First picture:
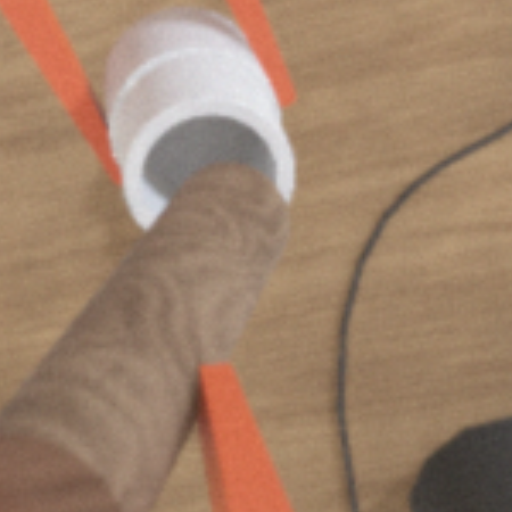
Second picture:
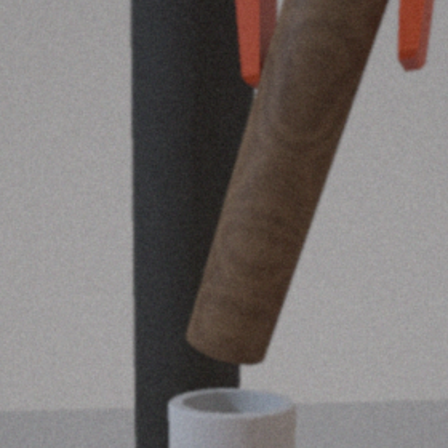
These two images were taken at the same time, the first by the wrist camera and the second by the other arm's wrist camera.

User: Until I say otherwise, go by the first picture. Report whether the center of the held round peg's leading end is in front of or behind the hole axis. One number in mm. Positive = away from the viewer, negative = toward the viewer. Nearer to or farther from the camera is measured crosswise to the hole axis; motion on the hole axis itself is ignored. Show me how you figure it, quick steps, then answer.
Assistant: The first picture: leading end at (232, 218), hole at (208, 178)
The second picture: leading end at (226, 346), hole at (232, 401)
Let g be the gap along the axis, d the offset away from the first picture's camera, and s the offset to the right in the first picture
s ≈ 2.0 mm
In the first picture it looks 7.5 mm out along the axis: 0.43 g + 0.9 d - 0.01 s = 7.5
In the second picture it looks 13.4 mm out along the axis: 0.98 g + 0.22 d + 0.04 s = 13.4
Solving: g = 13.1 mm, d = 2.1 mm
Answer: 2.1
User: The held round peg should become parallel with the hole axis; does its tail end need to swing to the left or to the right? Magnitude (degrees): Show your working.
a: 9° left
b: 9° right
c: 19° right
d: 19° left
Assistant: Leading end at (232, 218)
50 mm back along its center line: (147, 348)
If it were straight, that would be at (282, 387)
The difference has a component of 119.6 px to the left
At about 7.52 px/mm, that's 119.6 / 7.52 = 15.9 mm
Its tail end leans asin(15.9 / 50) = 19° that way, so its leading end points to the right
Answer: c
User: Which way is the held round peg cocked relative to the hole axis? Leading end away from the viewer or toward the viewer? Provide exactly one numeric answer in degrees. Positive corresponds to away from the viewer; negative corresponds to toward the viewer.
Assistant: 11
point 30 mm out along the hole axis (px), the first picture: (231, 258)
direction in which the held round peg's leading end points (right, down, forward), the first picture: [0.35, -0.22, 0.91]
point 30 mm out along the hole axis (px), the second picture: (232, 277)
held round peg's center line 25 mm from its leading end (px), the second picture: (256, 248)
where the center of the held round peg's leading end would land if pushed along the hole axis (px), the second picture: (226, 399)
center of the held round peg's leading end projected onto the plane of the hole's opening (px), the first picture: (222, 185)
